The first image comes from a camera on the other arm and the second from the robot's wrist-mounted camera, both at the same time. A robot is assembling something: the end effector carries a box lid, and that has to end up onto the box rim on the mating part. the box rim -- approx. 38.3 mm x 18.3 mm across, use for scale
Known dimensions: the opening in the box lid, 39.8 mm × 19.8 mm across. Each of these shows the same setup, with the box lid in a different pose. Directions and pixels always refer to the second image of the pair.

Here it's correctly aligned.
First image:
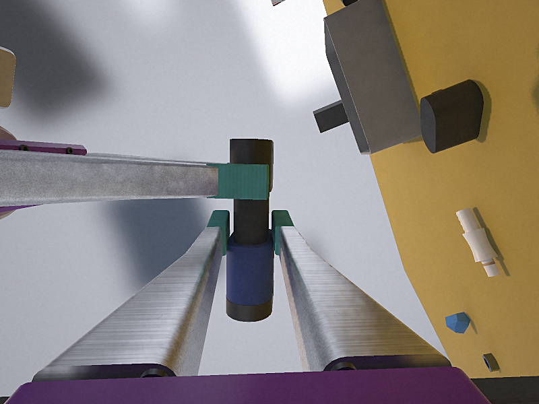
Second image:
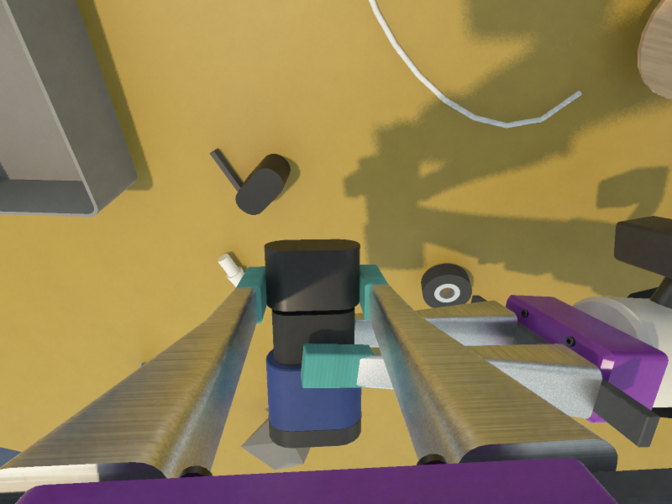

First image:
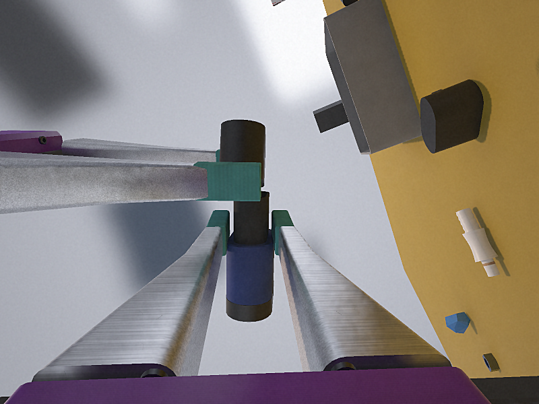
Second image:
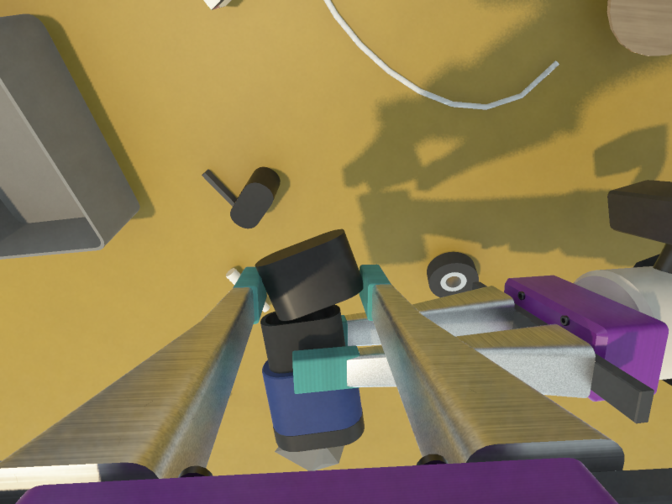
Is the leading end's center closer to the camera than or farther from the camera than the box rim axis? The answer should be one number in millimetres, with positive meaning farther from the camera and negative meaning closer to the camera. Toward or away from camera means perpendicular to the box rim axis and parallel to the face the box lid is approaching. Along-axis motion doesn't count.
-5
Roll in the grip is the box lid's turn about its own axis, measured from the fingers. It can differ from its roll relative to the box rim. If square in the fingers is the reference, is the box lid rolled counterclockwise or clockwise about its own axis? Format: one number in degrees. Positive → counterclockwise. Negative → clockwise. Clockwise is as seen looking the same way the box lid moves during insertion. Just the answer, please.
0
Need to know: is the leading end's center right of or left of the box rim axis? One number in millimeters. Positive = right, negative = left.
+11
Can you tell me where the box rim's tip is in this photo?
(300, 314)

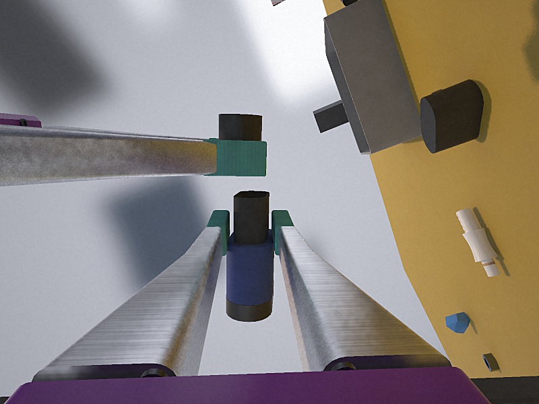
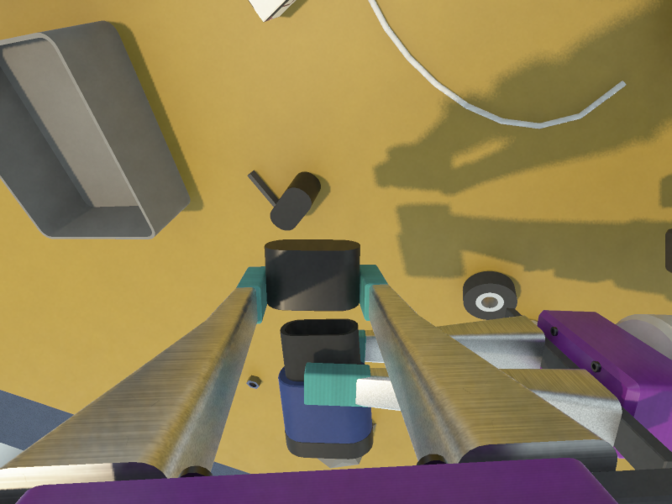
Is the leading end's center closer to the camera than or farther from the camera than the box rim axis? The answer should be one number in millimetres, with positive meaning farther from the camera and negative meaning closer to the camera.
-6
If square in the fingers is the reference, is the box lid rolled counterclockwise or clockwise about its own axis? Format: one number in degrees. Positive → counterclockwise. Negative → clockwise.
-6
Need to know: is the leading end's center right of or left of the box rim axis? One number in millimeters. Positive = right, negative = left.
-1
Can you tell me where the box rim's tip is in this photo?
(318, 326)
